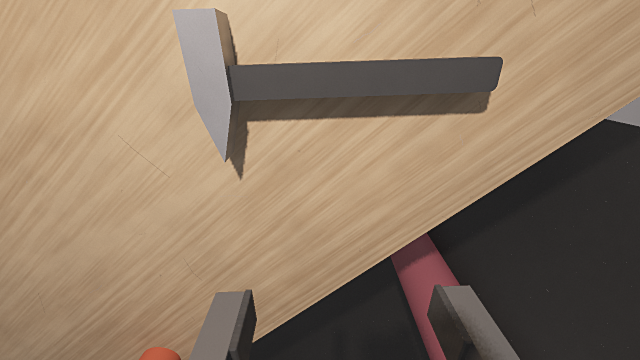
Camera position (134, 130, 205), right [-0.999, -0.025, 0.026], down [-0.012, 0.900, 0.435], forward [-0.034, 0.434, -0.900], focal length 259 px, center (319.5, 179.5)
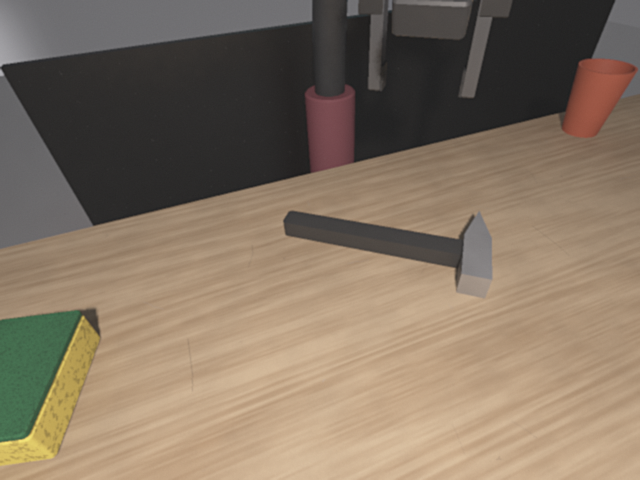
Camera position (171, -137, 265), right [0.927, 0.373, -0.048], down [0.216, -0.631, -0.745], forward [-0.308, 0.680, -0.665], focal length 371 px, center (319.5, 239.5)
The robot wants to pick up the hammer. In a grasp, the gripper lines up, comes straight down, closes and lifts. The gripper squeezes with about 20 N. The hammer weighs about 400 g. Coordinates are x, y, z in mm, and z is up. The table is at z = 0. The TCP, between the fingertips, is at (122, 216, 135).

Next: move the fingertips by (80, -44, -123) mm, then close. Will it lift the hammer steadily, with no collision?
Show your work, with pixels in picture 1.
Open fingertips: (172, 116) and (266, 115)
Their height above the table: 13 mm
Way in: clear.
The fingers overlap it by 12 mm from their tips.
Width at the pads: 22 mm
Once gripped, the pads press on it about 15° from head-on.
Weight: about 400 g
Center of mass: (231, 78), 28 mm horizontally from the middle of where it's gripped
The pads can hold that.
Answer: Yes.

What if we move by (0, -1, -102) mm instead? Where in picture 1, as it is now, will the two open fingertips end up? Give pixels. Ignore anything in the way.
(282, 183) and (374, 182)

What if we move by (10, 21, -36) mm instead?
(253, 272) and (377, 269)
